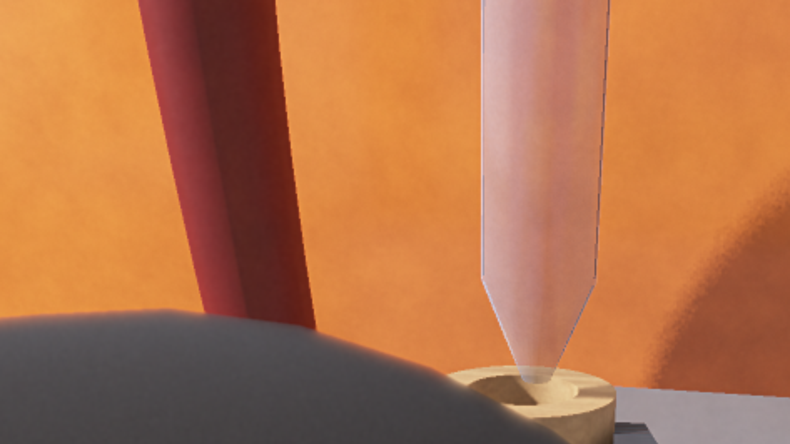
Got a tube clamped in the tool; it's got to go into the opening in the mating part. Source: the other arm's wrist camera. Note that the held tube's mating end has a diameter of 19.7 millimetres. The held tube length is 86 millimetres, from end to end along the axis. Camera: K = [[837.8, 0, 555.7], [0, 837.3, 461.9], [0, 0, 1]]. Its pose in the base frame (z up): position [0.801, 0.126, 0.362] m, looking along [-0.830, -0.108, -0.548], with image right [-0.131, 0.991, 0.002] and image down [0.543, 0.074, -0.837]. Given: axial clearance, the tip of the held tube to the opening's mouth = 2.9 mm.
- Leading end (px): [536, 379]
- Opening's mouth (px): [522, 389]
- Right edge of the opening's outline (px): [578, 390]
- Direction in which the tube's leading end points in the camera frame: [-0.03, 0.93, 0.38]
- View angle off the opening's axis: 74 degrees
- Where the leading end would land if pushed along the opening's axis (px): [536, 395]
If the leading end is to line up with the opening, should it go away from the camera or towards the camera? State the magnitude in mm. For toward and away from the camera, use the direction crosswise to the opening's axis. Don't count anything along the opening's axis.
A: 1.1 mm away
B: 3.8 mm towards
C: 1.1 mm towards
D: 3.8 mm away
D
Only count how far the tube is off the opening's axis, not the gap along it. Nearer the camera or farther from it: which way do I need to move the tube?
Farther from it.
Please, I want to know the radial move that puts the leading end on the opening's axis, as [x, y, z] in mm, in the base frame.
[-3.3, -3.0, -0.8]
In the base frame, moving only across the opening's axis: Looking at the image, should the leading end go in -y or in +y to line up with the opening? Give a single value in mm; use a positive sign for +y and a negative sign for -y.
-3.0
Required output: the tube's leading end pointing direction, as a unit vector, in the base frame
[0.20, -0.01, -0.98]
